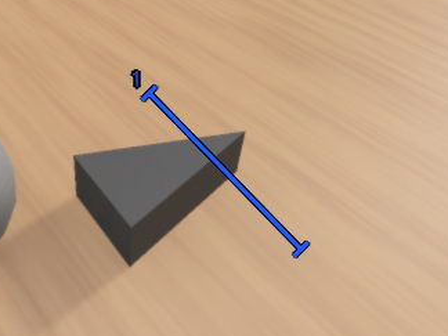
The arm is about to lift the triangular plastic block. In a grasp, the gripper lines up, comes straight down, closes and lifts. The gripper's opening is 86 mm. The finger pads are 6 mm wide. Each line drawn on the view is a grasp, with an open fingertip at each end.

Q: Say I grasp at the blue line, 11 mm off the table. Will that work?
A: Yes
